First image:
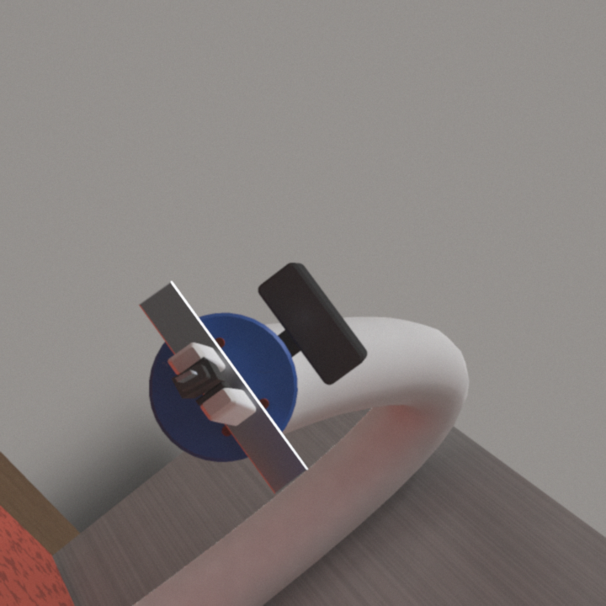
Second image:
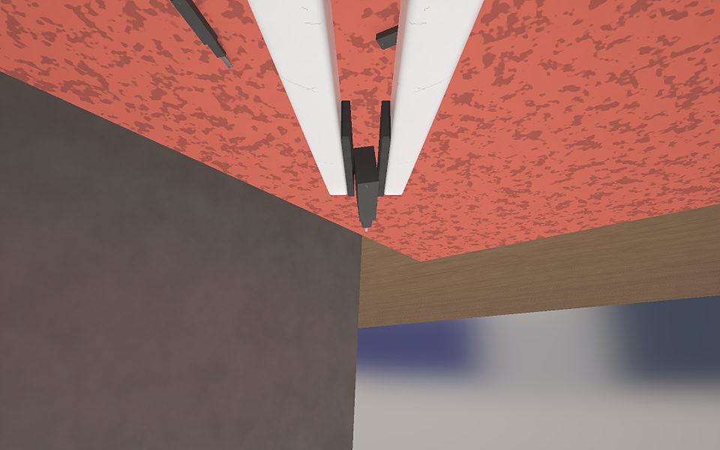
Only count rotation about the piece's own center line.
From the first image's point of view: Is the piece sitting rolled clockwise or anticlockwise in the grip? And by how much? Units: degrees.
clockwise, 7°
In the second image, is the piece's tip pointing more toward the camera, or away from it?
away
